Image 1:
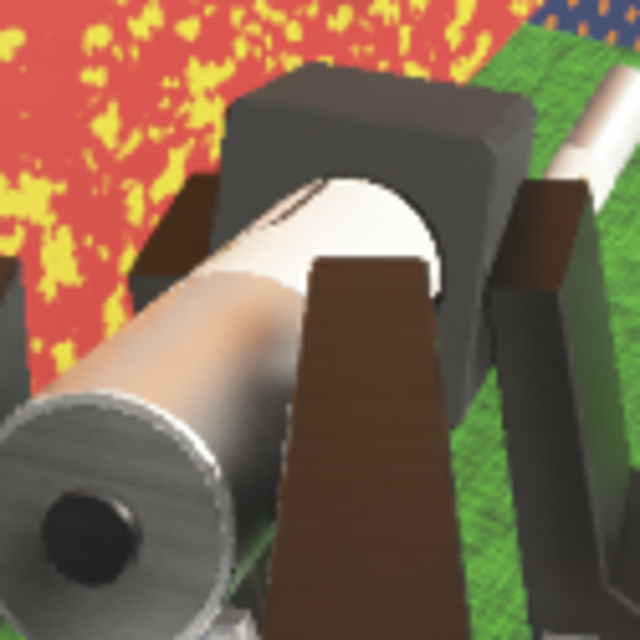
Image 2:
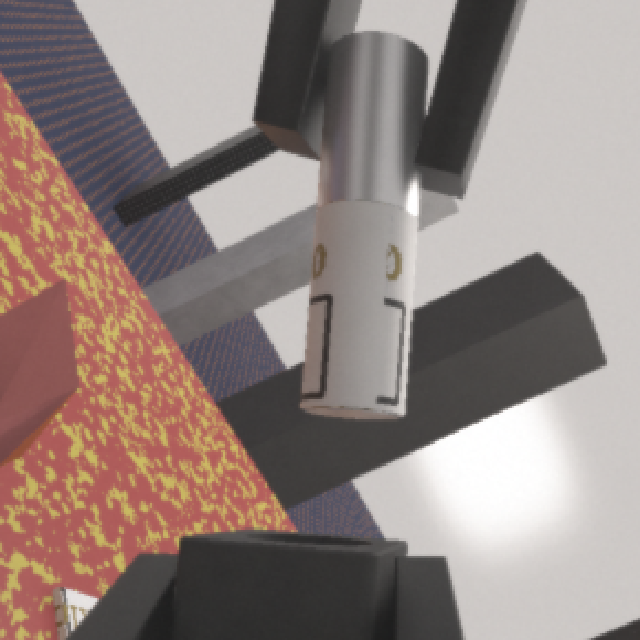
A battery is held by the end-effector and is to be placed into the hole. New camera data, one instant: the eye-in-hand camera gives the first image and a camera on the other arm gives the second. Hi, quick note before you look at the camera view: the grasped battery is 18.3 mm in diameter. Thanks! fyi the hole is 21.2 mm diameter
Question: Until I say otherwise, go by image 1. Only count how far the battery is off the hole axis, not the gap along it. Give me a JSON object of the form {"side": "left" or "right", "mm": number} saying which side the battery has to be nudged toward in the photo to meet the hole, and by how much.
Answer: {"side": "left", "mm": 5.0}
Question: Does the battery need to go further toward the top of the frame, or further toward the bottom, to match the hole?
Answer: Further toward the bottom
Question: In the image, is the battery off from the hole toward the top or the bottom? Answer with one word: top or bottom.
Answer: top
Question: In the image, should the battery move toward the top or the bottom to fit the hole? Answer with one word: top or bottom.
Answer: bottom
